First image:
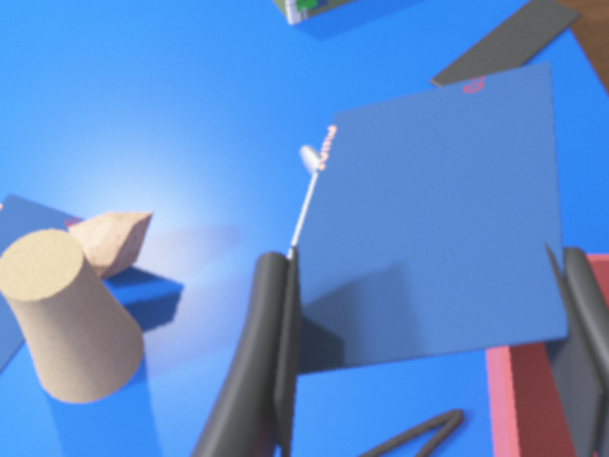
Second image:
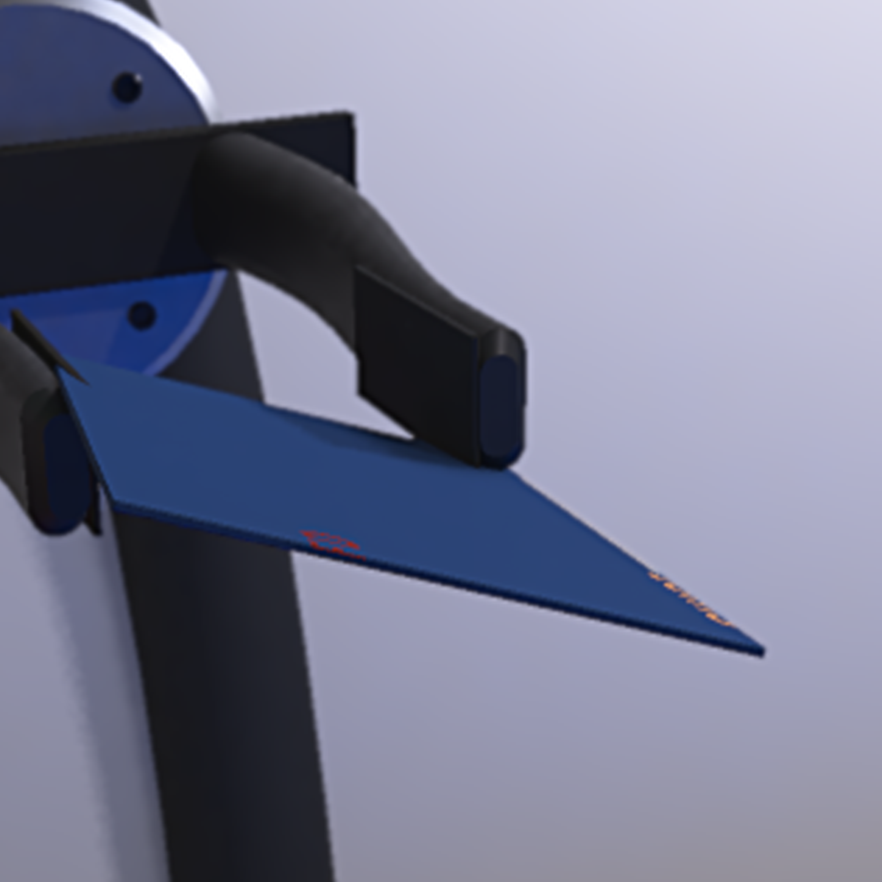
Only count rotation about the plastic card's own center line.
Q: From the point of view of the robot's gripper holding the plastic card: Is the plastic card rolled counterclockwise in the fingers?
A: yes
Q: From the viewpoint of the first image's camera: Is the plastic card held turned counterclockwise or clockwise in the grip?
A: counterclockwise
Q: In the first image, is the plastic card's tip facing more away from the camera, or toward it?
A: away
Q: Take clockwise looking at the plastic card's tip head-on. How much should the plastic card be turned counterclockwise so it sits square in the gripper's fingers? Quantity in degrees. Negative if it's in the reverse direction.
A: +20
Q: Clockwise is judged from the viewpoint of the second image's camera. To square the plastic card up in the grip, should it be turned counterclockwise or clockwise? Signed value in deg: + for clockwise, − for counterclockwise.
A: -20
